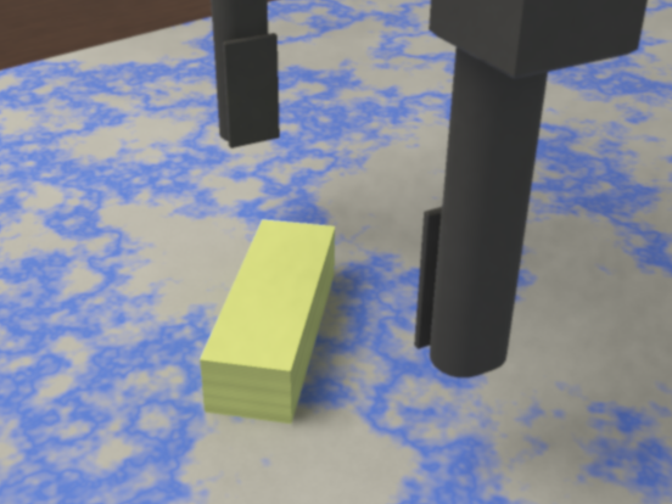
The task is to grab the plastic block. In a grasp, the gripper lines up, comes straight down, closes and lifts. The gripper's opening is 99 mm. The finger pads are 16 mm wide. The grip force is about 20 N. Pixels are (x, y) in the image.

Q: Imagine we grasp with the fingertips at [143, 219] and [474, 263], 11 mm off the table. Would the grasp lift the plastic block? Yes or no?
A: Yes
